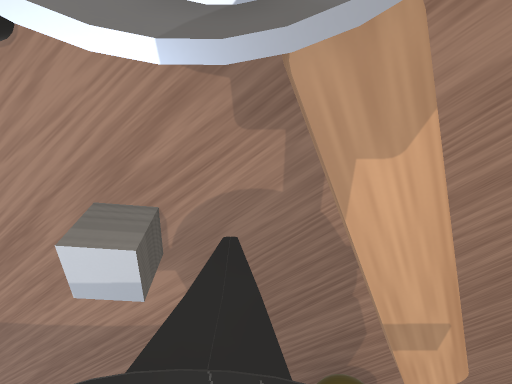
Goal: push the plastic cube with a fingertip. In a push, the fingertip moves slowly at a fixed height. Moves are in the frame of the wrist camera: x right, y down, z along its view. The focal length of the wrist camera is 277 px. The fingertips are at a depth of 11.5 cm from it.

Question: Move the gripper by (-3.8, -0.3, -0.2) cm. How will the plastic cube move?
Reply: It slides, and turns counterclockwise by about 20° (seen from above).

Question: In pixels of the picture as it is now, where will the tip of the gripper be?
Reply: (137, 232)

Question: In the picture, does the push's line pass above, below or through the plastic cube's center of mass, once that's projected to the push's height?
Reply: Above it
